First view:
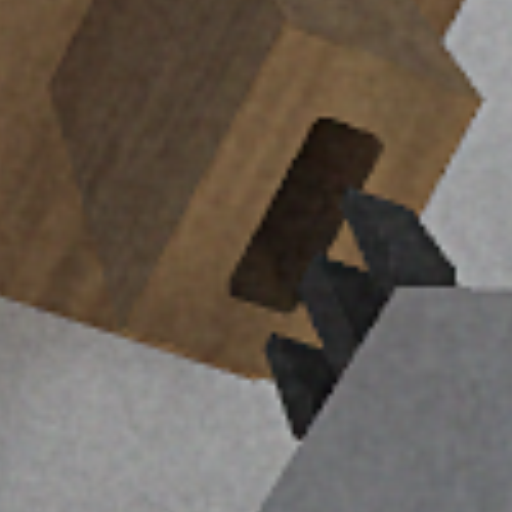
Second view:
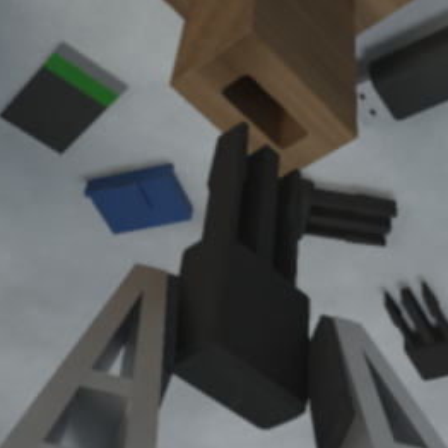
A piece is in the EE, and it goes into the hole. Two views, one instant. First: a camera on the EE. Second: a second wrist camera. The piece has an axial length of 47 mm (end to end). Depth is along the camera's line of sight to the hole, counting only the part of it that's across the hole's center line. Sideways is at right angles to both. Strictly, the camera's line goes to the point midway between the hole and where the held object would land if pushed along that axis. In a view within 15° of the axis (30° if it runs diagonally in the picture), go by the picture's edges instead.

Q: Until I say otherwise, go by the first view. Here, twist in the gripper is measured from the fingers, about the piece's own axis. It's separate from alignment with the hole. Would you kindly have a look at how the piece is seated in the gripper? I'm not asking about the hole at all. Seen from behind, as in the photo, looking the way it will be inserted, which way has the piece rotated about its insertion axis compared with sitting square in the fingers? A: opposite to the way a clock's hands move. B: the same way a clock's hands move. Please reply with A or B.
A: B
